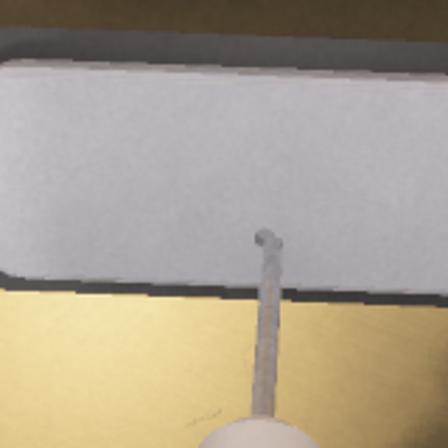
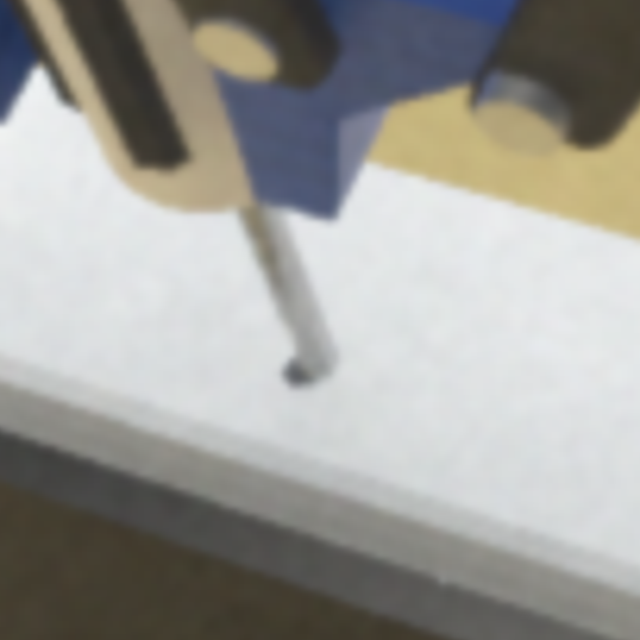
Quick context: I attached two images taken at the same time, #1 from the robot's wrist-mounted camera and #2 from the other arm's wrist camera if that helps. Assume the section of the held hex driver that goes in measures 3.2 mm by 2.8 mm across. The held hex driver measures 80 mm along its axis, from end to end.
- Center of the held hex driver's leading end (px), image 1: [273, 242]
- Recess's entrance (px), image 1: [264, 238]
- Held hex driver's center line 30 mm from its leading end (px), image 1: [263, 395]
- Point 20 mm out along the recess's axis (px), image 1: [257, 290]
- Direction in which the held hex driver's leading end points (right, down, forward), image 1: [0.03, -0.68, 0.73]
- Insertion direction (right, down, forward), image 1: [0.02, -0.37, 0.93]
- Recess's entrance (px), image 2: [303, 372]
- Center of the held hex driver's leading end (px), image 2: [320, 363]
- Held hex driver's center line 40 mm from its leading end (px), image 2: [216, 102]
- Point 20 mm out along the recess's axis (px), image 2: [297, 176]
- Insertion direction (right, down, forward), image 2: [0.06, 0.68, 0.73]
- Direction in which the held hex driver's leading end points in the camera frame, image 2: [0.23, 0.39, 0.89]
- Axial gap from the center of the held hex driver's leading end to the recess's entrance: 0.2 cm
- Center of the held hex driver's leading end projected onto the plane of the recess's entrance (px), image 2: [320, 377]
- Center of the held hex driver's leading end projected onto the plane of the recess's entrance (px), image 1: [273, 238]
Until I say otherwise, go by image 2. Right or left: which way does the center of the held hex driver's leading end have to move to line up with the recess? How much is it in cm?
Left, 0.1 cm
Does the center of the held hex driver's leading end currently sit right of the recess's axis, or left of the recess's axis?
Right
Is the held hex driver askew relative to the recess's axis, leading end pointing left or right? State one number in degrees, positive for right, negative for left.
9
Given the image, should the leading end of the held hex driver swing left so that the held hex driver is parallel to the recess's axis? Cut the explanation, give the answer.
Yes
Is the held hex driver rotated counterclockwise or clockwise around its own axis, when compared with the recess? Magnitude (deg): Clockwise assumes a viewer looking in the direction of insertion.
Hard to tell from this view: probably between 15 degrees clockwise and 19 degrees counterclockwise. I'd look again from closer, or from another side.
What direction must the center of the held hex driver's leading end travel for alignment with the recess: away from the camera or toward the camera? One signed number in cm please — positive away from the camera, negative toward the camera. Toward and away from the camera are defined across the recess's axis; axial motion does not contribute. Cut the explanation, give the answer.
0.1
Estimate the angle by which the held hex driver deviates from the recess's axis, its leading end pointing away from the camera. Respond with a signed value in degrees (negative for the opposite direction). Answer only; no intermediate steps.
20
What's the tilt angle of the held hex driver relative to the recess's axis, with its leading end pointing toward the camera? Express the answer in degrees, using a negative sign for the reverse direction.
-20
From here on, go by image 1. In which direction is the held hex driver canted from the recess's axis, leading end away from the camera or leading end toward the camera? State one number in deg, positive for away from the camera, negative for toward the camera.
-21
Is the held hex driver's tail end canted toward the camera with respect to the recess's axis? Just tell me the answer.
No
